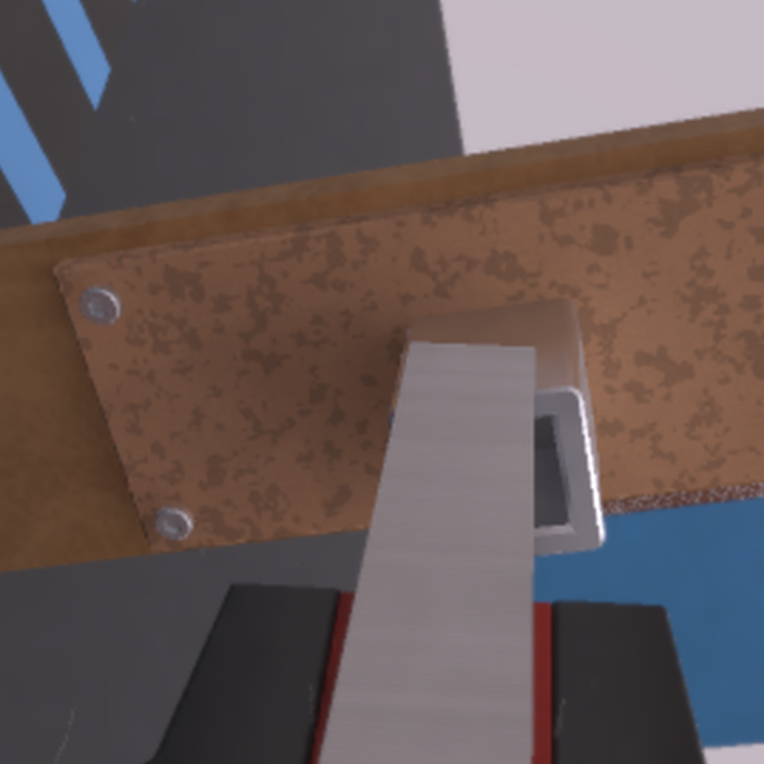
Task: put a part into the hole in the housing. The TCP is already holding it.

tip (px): (471, 399)
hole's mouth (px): (497, 482)
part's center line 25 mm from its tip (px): (456, 536)
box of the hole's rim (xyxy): [423, 419, 569, 541]
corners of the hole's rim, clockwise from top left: (423, 436), (551, 419), (569, 527), (447, 541)
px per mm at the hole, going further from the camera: 7.3
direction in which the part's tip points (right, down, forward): [0.07, -0.45, 0.89]
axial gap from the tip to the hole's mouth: 6.8 mm
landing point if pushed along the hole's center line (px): (474, 370)
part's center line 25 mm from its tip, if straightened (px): (456, 536)
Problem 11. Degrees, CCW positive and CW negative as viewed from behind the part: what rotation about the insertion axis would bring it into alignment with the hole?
11.3°
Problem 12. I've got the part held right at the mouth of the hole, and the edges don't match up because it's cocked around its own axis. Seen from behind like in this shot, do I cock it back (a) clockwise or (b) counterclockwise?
b
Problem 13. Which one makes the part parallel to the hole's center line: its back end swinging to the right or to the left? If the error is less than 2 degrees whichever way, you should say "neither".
neither
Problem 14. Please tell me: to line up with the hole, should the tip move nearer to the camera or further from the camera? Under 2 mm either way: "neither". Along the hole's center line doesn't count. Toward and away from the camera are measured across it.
further
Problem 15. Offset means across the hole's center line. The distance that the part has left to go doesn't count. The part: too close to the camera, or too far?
Too close
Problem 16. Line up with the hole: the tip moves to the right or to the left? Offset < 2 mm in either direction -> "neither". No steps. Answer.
right
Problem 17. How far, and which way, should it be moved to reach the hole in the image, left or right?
3.7 mm right
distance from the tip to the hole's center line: 14.8 mm
